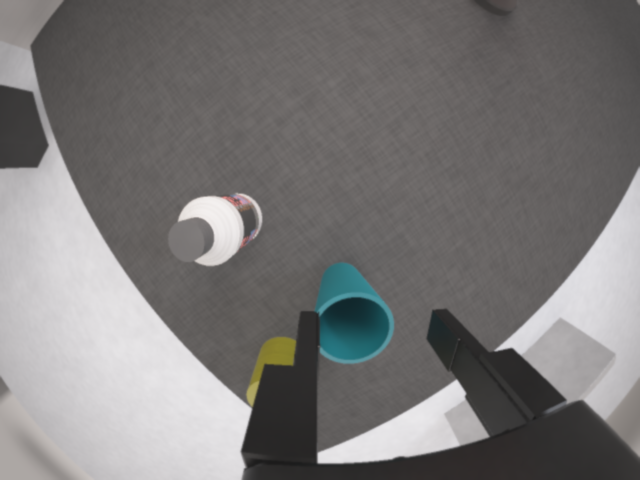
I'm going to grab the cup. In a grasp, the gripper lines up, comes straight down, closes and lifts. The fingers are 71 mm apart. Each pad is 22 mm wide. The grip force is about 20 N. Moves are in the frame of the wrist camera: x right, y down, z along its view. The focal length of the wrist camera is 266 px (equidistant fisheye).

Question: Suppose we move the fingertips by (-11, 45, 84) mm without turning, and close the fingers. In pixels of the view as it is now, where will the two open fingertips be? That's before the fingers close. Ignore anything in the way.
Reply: (307, 342) and (381, 342)

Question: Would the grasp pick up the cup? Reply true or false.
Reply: false

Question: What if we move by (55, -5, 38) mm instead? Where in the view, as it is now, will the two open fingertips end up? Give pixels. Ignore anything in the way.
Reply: (391, 302) and (469, 299)

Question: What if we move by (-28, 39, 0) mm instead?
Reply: (276, 381) and (384, 381)
